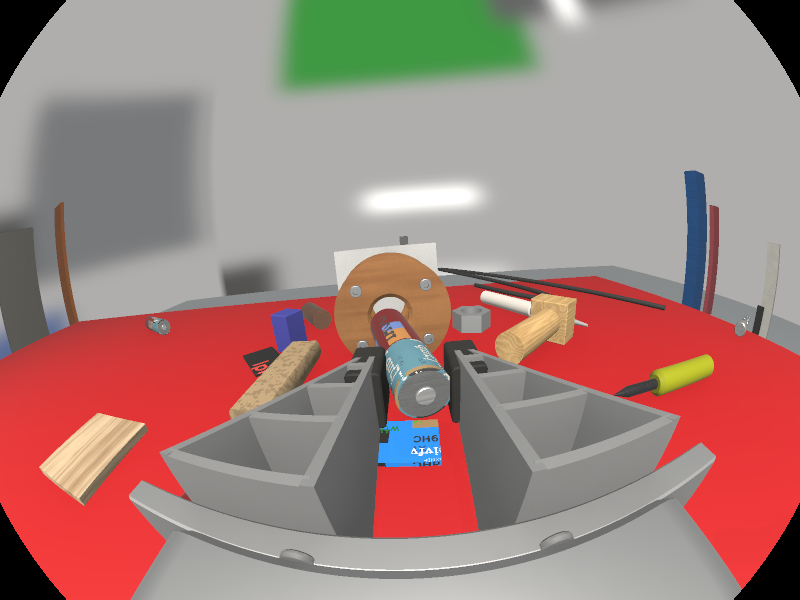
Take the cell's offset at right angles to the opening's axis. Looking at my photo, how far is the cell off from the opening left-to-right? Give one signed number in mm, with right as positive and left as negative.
-2 mm
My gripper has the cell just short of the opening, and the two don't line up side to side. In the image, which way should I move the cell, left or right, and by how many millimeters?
Right, 2 mm
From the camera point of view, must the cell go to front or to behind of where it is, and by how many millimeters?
To front, 3 mm
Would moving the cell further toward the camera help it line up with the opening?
Yes
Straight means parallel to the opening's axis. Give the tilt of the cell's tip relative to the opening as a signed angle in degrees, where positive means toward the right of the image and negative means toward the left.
-7°
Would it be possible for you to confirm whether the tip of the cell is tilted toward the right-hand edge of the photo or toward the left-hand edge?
It is tilted toward the left-hand edge.
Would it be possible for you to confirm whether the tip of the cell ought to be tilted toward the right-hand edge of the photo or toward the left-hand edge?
It ought to be tilted toward the right-hand edge.
